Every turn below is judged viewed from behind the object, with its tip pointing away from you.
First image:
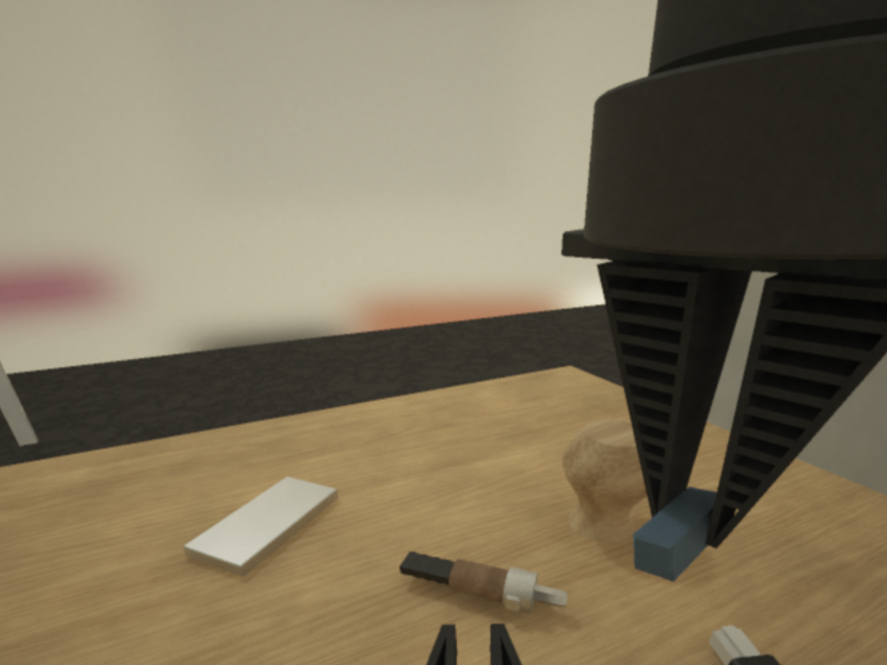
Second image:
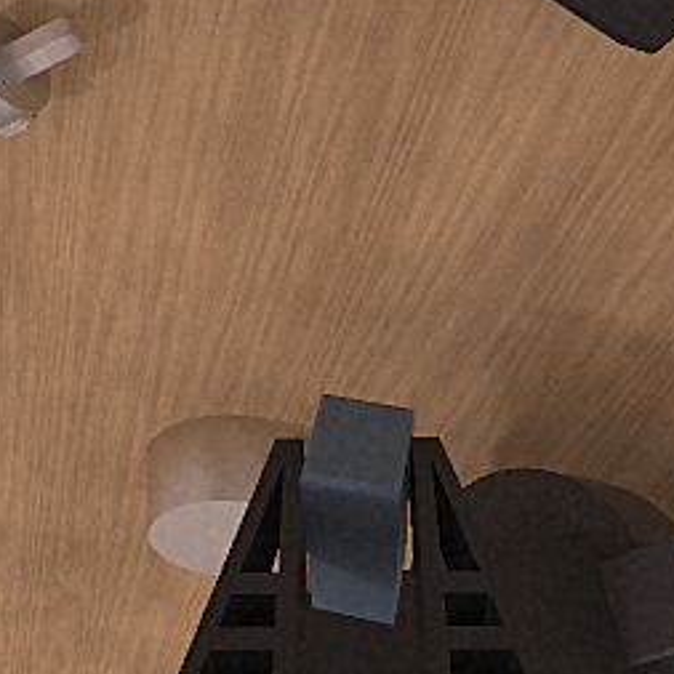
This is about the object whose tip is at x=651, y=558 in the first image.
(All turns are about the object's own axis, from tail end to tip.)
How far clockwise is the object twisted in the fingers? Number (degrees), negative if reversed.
12
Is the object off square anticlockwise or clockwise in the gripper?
Clockwise
